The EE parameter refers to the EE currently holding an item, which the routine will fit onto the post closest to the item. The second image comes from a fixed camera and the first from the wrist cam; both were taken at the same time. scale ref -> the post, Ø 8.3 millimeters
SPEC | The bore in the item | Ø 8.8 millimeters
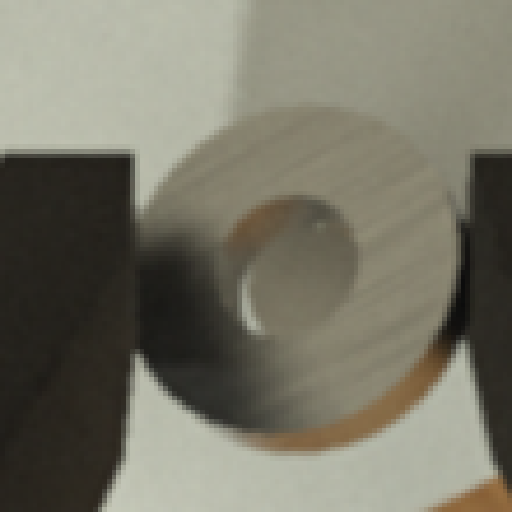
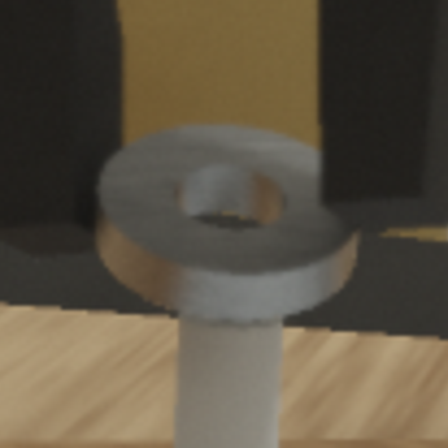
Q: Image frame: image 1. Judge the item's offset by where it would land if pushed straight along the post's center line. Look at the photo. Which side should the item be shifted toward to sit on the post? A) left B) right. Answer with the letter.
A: A
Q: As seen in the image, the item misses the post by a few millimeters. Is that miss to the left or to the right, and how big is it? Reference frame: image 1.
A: To the right, 0.7 mm
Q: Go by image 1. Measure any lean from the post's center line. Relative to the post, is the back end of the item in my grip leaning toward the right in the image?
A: No
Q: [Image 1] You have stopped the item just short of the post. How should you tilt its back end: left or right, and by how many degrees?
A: Right, 11°
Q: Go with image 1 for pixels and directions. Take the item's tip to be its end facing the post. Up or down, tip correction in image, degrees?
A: Up 23°
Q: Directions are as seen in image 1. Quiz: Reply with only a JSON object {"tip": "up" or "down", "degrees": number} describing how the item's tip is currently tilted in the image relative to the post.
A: {"tip": "down", "degrees": 23}
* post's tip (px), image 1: (311, 289)
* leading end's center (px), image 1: (310, 291)
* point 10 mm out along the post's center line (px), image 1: (289, 301)
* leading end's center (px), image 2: (225, 244)
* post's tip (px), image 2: (231, 317)
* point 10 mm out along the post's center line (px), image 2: (236, 194)
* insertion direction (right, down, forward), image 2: [-0.04, 0.99, 0.12]
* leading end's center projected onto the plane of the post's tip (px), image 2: (221, 317)
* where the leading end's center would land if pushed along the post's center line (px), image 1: (322, 285)
